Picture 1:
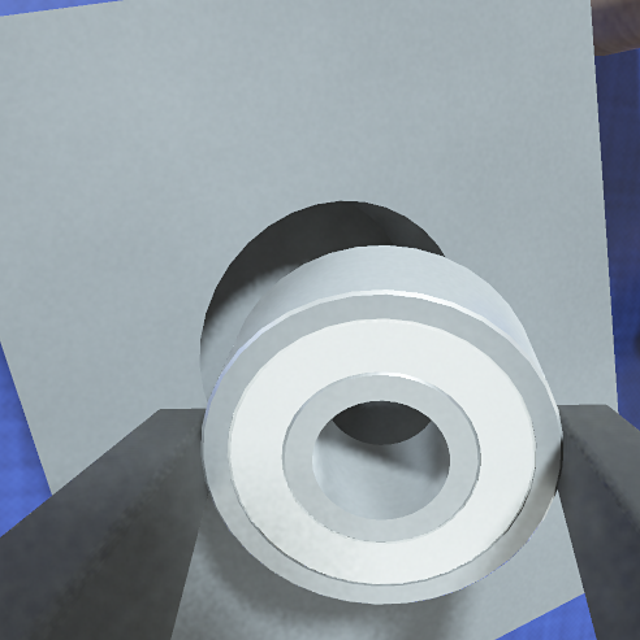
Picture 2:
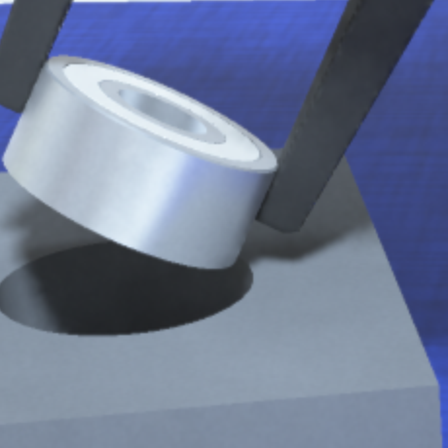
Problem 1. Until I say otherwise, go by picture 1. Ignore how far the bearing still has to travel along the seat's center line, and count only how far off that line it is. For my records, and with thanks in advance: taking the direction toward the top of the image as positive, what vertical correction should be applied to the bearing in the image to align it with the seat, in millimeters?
+2.9 mm
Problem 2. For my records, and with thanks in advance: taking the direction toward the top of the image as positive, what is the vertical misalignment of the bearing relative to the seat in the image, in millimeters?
-2.9 mm
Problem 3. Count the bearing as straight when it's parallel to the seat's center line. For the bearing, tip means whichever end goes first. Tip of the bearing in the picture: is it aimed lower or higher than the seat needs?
higher
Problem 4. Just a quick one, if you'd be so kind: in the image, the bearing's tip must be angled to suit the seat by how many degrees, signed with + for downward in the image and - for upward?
+7°
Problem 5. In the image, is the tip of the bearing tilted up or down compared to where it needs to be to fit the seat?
up
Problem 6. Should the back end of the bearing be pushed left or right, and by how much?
Right, 27°
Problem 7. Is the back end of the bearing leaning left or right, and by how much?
Left, 27°
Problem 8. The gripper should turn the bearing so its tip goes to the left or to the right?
So the tip goes to the left.
